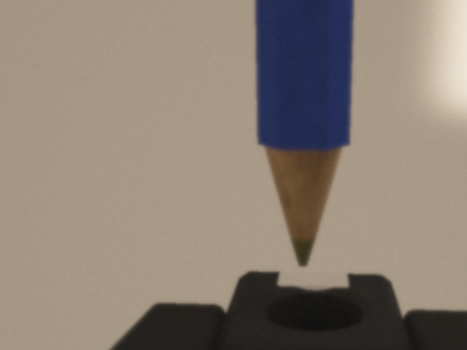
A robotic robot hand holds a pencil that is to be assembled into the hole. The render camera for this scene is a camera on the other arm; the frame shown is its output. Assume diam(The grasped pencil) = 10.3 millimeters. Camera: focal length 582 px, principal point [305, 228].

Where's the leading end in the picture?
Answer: [302, 265]
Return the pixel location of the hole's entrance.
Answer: [314, 306]
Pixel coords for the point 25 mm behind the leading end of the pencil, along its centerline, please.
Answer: [304, 43]
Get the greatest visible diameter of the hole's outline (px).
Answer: 99 px
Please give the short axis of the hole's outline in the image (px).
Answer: 40 px
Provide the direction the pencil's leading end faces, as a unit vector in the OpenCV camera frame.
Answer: [-0.01, 0.96, 0.28]
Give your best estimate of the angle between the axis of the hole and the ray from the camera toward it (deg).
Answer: 66.5°
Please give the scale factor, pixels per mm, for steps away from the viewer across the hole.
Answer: 3.3
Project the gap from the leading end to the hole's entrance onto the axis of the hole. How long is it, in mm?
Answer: 5.4 mm
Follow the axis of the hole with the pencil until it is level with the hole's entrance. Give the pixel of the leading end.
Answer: [302, 307]
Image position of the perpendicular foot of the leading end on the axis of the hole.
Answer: [315, 264]
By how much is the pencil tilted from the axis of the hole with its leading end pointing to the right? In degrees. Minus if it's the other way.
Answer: 0.6
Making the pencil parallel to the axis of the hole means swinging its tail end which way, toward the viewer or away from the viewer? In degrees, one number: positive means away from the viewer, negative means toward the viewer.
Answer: 0.0
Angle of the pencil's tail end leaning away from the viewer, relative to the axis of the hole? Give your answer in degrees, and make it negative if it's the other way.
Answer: 0.0
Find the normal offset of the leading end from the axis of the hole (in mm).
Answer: 1.6 mm
